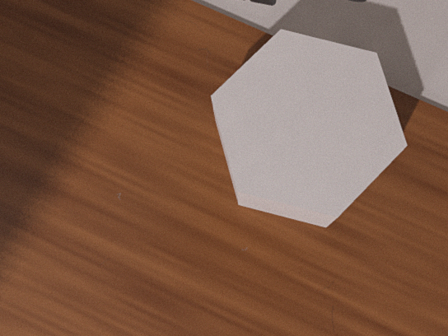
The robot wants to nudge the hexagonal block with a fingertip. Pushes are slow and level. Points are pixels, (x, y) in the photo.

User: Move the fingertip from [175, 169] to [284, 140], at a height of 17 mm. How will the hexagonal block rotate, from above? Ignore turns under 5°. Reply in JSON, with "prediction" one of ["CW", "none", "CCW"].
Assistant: {"prediction": "none"}

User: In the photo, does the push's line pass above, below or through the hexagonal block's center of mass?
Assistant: Through it

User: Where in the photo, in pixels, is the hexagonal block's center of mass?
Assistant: [304, 132]

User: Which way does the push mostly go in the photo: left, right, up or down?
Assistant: right
